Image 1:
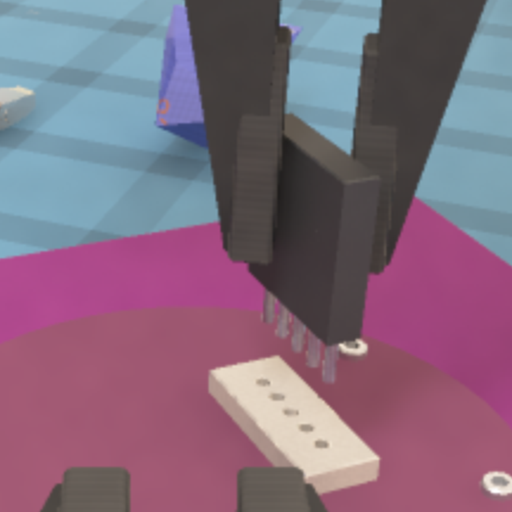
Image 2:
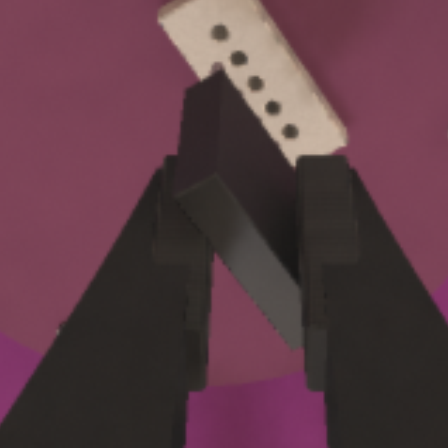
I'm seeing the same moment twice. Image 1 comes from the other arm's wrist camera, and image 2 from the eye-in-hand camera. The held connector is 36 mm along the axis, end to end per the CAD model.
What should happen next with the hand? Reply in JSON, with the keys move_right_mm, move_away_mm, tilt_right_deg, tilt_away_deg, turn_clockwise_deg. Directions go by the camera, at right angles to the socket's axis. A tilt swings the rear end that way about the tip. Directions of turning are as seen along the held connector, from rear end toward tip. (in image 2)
{"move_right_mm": 0.0, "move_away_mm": 0.1, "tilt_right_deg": 0, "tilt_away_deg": 0, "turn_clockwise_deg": 0}
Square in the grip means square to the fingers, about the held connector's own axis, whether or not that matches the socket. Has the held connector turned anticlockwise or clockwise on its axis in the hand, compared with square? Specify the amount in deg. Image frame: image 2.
Anticlockwise, 32°
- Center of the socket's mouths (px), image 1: (291, 411)
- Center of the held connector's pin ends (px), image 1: (297, 349)
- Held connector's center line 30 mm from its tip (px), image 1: (313, 180)
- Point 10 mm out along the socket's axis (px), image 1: (296, 360)
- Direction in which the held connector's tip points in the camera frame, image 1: [-0.03, 0.84, 0.53]
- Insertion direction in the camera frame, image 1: [-0.03, 0.84, 0.53]
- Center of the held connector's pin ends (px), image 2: (255, 121)
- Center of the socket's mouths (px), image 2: (255, 84)
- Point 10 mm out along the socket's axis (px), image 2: (255, 114)
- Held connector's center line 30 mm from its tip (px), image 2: (256, 239)
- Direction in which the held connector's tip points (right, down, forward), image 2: [0.01, -0.46, 0.89]
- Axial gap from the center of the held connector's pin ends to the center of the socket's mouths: 12.1 mm
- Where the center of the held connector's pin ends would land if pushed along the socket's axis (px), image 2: (255, 83)
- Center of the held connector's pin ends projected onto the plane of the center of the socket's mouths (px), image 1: (291, 410)
